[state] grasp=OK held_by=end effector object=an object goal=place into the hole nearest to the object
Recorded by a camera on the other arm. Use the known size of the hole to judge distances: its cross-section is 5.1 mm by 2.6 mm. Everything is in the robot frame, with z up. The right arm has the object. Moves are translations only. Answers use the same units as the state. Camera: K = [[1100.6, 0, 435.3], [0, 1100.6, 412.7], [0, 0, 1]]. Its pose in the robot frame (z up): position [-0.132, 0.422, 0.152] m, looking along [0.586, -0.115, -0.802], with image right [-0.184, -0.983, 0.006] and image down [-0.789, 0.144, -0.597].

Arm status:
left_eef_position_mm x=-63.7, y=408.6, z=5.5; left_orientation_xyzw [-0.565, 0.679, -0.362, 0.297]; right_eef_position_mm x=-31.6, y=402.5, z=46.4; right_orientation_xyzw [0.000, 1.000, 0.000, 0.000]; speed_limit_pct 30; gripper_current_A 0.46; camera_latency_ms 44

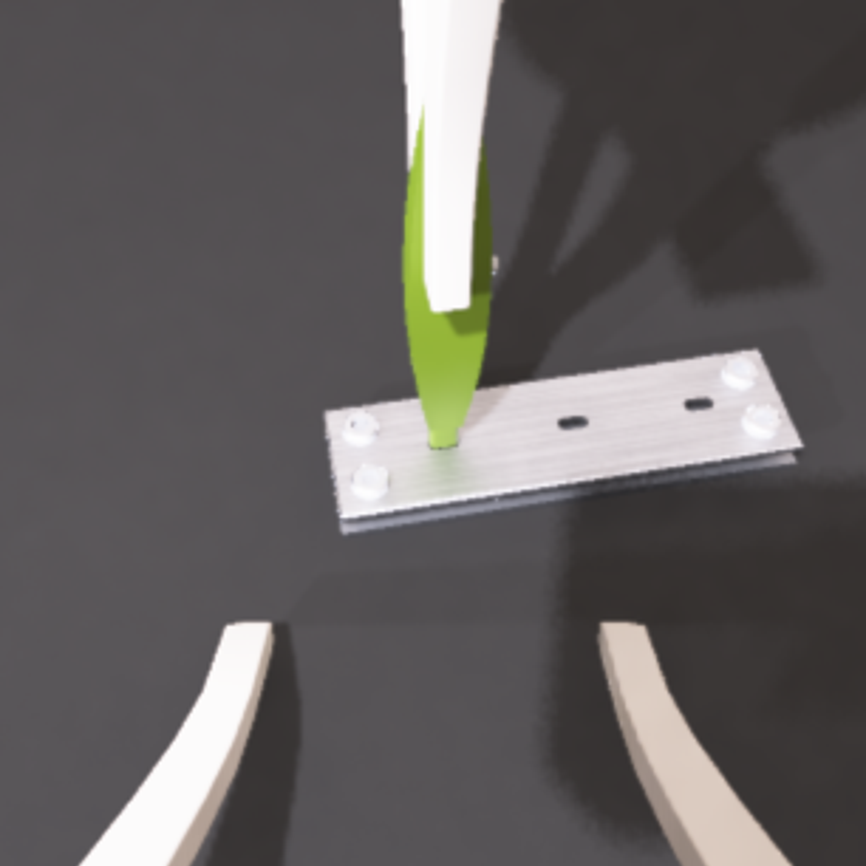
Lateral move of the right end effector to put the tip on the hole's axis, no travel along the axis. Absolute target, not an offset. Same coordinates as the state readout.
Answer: x=-31.6, y=402.5, z=46.4
